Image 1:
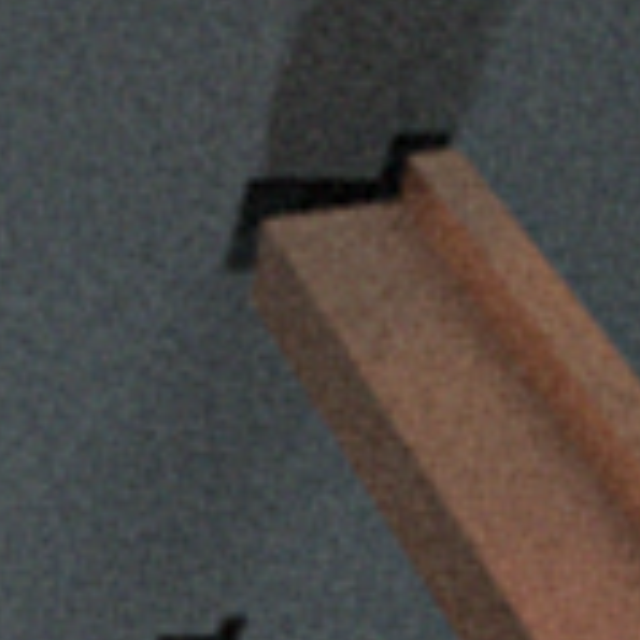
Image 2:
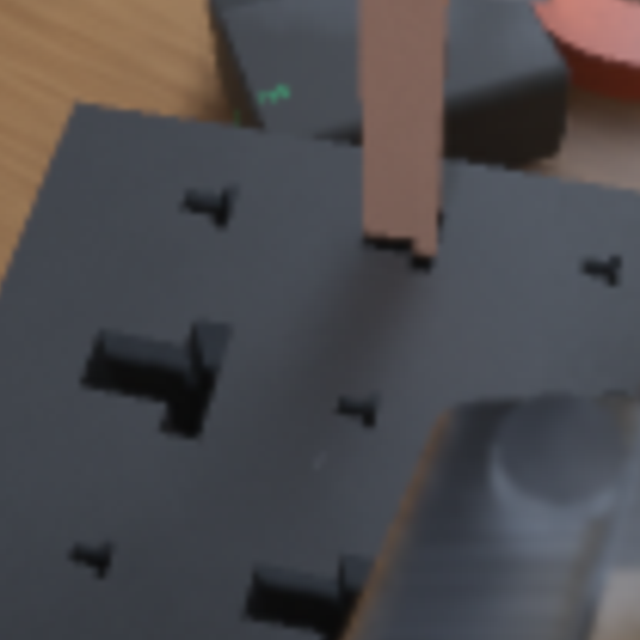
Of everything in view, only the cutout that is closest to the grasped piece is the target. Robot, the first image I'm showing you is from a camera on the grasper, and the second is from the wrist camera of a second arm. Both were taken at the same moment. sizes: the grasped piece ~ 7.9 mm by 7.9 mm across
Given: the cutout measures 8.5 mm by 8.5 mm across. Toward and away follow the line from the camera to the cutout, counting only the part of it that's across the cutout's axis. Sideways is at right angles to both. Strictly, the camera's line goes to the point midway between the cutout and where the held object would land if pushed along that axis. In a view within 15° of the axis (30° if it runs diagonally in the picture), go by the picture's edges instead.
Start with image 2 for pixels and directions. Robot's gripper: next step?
Swing the grasped piece's tail end 2° to the far side, pivoting on its tip. Roll it 8° clockwise, as seen from its tail end. Then push it straight in.
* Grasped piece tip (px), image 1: (343, 242)
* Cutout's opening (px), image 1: (328, 225)
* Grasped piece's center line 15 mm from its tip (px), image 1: (466, 422)
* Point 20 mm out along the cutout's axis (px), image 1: (488, 452)
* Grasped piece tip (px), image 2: (401, 225)
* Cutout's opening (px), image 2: (401, 236)
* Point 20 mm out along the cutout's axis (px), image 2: (400, 127)
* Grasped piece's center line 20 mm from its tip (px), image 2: (402, 120)
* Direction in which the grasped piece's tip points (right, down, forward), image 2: [0.02, 0.56, 0.83]
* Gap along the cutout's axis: 2 mm
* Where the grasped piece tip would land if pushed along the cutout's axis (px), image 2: (401, 235)
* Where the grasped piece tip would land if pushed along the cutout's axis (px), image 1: (329, 222)
